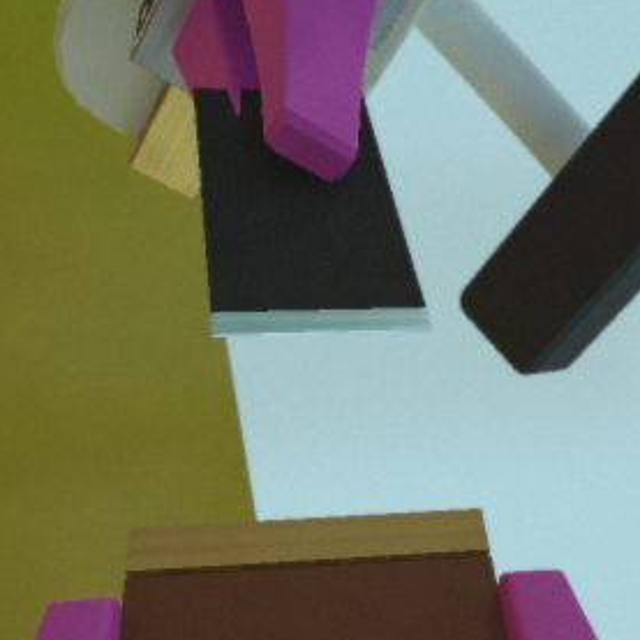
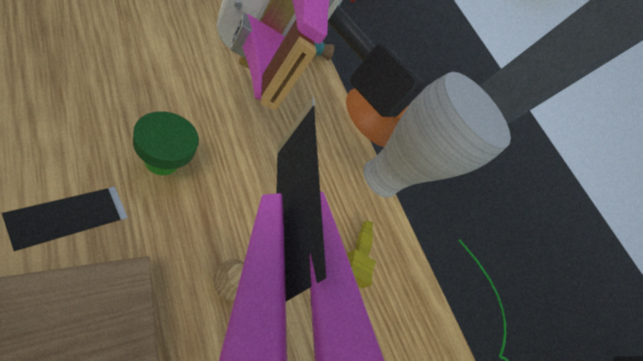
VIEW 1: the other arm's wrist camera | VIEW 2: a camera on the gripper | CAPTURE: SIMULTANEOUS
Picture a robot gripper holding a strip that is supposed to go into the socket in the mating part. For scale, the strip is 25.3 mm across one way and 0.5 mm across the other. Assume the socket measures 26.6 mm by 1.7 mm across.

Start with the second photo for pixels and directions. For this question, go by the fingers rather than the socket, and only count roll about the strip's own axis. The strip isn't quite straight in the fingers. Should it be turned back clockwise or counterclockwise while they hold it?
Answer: It should be turned back counterclockwise, 30 degrees.

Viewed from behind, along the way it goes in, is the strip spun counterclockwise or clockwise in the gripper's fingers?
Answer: clockwise

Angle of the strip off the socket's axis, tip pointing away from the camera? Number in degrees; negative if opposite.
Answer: -3

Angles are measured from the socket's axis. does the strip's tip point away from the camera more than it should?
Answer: no

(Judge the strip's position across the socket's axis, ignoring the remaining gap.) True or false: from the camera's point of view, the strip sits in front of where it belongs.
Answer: True

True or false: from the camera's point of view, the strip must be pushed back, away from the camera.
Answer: True

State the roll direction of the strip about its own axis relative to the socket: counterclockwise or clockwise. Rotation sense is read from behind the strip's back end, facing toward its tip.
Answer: Counterclockwise

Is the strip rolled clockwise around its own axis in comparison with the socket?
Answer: No

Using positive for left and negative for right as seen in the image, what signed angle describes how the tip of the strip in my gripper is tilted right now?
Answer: -2°

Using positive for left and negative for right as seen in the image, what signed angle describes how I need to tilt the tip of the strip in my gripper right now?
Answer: 2°

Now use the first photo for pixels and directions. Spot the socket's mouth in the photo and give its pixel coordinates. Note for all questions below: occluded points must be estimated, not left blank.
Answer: (310, 543)

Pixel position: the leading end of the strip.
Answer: (324, 333)

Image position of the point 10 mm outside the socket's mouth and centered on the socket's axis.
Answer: (305, 468)

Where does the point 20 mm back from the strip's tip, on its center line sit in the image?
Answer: (306, 234)

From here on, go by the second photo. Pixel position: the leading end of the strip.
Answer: (294, 123)

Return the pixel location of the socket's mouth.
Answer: (286, 79)

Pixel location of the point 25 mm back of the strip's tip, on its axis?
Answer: (294, 181)

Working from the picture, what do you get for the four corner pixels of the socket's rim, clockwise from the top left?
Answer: (302, 52), (306, 55), (273, 103), (269, 102)

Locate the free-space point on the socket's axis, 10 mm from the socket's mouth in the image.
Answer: (287, 94)

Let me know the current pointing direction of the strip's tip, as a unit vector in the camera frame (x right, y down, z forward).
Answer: [-0.06, -0.81, 0.59]

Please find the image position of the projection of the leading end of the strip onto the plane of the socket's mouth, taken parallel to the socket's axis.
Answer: (291, 74)

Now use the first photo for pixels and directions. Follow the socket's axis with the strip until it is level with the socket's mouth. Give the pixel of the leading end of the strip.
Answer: (343, 540)

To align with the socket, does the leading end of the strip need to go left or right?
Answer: Left

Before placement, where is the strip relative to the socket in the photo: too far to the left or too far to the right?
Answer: It's too far to the right.
